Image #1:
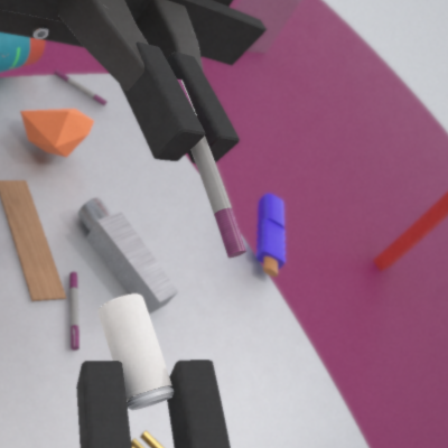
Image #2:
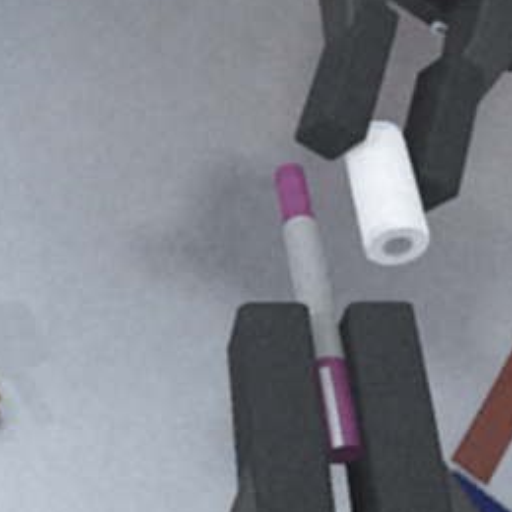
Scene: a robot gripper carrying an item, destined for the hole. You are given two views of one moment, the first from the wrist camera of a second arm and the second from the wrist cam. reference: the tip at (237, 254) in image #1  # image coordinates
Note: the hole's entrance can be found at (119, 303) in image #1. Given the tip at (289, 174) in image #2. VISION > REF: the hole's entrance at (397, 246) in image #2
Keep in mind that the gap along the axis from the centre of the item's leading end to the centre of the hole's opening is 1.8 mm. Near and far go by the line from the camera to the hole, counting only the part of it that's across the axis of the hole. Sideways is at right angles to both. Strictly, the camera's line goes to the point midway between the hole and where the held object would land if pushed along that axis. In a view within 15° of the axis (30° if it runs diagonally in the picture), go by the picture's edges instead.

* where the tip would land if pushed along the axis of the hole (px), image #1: (239, 261)
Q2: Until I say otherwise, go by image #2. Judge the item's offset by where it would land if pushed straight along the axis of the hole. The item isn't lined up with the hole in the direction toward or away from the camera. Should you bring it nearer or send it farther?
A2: Farther
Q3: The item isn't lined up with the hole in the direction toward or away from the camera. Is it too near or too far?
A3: Too near
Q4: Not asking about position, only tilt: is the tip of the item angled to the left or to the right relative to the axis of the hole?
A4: left
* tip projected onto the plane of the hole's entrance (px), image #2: (287, 165)
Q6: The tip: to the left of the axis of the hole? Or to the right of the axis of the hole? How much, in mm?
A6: 14.5 mm left
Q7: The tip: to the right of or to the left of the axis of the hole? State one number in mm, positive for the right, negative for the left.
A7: -14.5
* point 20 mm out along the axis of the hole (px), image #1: (94, 228)
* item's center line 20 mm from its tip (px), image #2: (309, 276)
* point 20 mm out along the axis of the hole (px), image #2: (420, 348)
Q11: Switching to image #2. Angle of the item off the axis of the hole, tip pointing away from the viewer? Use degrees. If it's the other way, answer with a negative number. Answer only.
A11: 5
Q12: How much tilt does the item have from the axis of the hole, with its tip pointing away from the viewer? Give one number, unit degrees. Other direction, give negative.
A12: 5
